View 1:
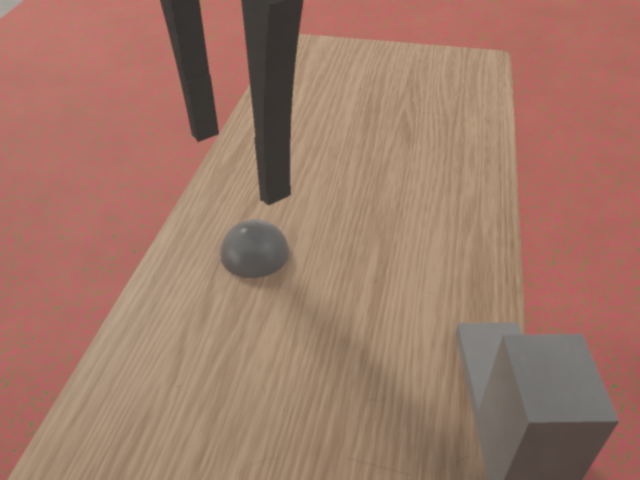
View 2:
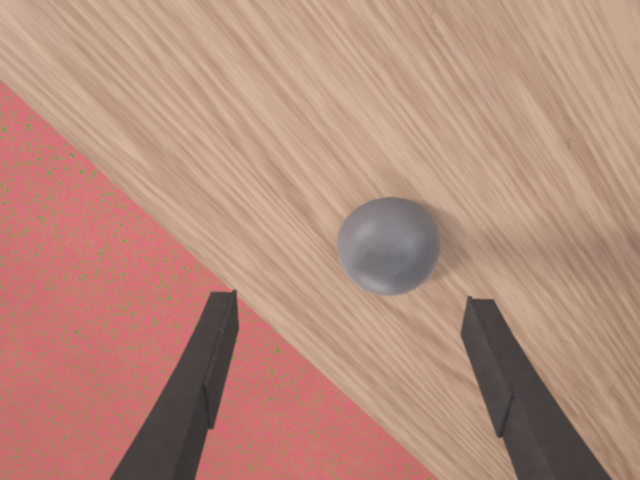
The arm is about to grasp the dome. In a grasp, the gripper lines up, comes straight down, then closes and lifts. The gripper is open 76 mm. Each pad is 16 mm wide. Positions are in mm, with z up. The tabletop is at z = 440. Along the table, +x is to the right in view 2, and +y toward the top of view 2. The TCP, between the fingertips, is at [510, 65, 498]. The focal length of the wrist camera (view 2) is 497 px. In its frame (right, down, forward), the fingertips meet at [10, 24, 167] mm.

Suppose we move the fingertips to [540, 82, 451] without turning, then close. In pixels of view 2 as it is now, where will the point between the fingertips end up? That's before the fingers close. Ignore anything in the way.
[421, 206]

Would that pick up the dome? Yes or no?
No

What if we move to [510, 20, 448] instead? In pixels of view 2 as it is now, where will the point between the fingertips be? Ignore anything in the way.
[344, 325]

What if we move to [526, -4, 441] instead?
[374, 353]

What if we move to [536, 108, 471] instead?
[425, 162]
